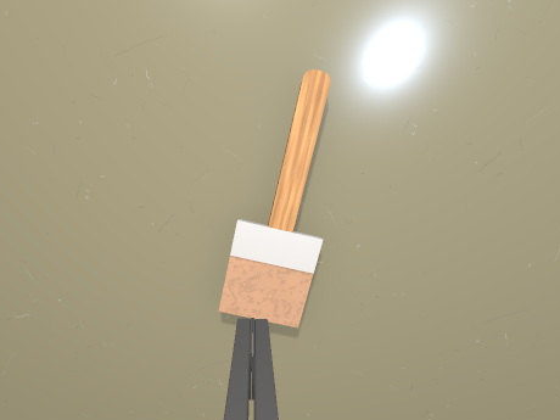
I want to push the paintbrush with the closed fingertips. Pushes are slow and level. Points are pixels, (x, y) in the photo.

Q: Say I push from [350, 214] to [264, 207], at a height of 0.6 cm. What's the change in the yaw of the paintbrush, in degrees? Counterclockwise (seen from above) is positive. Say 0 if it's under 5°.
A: 24
